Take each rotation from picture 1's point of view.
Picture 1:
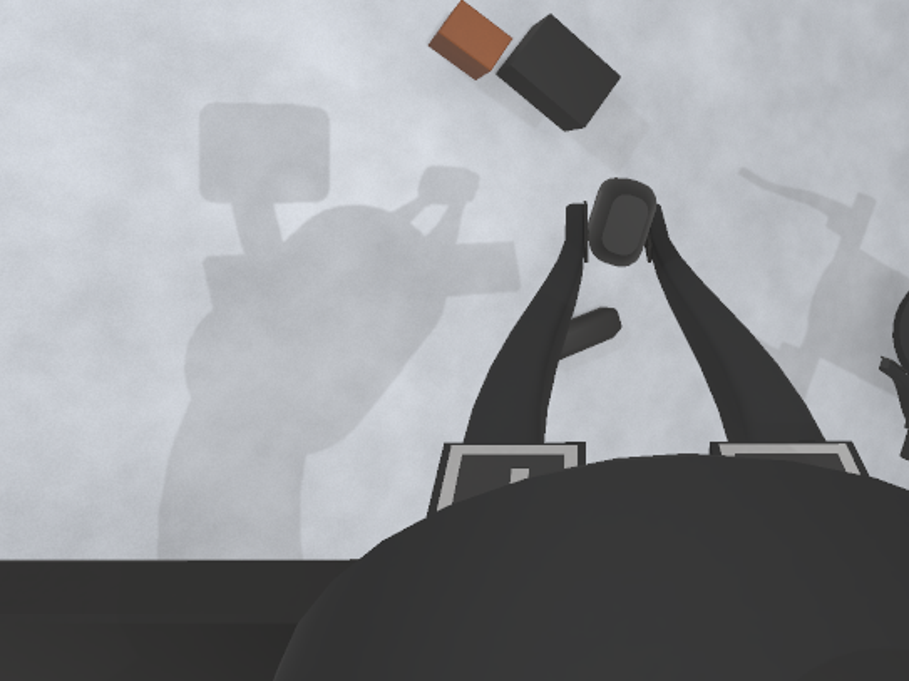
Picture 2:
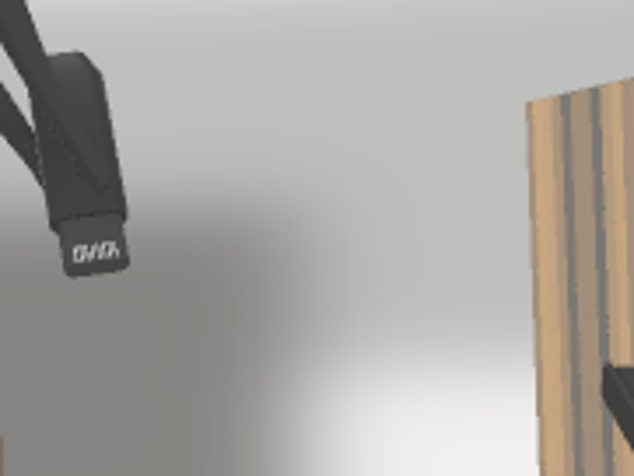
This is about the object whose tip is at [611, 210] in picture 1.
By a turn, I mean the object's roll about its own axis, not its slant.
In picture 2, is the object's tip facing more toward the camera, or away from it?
toward
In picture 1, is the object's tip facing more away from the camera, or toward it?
away
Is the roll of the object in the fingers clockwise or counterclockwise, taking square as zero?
clockwise
